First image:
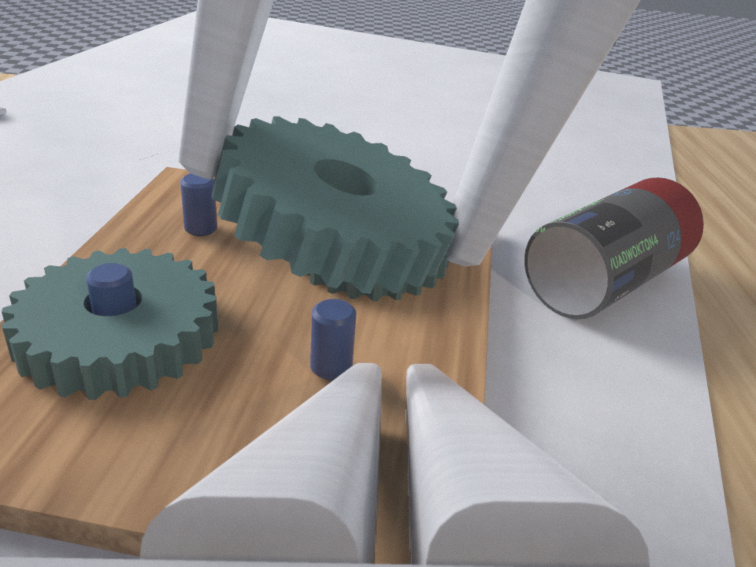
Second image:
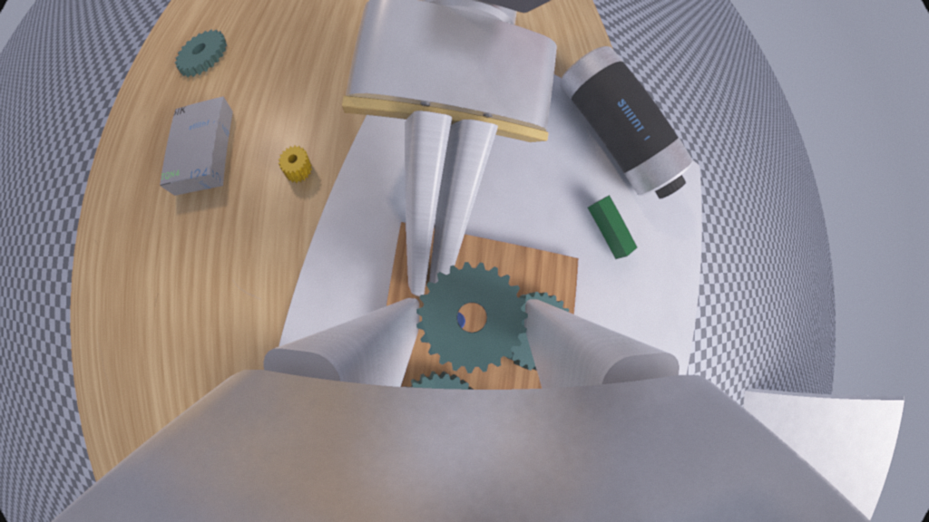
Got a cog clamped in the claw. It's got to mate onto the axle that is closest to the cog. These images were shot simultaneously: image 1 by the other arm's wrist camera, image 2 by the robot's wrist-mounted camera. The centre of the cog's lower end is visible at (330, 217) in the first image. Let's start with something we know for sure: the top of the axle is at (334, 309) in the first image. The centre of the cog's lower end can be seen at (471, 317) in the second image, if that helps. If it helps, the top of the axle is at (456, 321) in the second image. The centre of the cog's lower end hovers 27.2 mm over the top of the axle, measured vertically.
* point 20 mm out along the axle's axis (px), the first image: (338, 240)
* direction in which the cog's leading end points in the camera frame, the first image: [-0.34, 0.77, 0.53]
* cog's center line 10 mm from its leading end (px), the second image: (471, 317)
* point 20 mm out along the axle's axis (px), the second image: (464, 322)
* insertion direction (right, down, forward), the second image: [-0.25, 0.16, 0.96]
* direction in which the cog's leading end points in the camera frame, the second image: [0.02, 0.17, 0.99]
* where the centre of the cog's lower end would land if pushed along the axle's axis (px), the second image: (459, 316)
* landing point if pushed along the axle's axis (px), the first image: (326, 314)

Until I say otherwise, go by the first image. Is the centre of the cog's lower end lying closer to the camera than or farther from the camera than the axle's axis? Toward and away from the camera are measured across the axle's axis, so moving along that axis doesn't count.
closer

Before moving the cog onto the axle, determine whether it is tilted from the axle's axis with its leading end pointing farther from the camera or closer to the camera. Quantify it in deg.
farther, 1°

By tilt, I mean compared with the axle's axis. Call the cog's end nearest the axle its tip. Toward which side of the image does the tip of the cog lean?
Left

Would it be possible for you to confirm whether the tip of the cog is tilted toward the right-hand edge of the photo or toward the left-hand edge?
It is tilted toward the left-hand edge.
